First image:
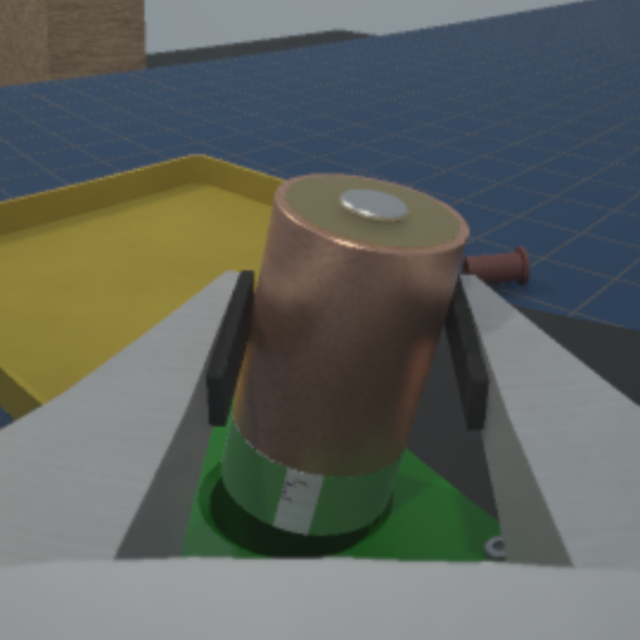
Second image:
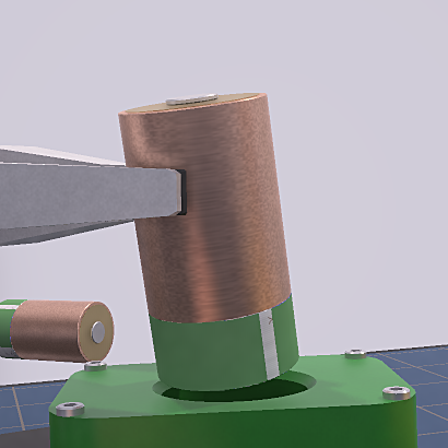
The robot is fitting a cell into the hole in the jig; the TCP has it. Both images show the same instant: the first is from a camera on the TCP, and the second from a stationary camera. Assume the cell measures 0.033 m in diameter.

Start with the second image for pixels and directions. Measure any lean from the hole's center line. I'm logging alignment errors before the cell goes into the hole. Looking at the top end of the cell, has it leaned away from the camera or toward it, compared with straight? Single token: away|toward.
toward
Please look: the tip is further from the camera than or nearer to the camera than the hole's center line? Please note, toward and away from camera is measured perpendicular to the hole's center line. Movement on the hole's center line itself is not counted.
Nearer
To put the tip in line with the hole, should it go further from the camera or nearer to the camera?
Further
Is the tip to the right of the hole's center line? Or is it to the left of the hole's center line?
Left
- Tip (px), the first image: x=305, y=479
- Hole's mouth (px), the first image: x=295, y=495
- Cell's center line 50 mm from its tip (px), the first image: x=359, y=266
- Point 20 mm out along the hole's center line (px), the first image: x=294, y=420
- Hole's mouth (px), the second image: x=234, y=383
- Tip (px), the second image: x=228, y=364
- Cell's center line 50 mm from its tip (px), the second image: x=199, y=151
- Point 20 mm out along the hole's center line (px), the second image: x=231, y=297
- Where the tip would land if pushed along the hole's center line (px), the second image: x=229, y=385
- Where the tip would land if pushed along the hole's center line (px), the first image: x=305, y=496
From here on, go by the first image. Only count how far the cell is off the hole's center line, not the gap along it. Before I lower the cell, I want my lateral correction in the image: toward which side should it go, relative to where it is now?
The left.
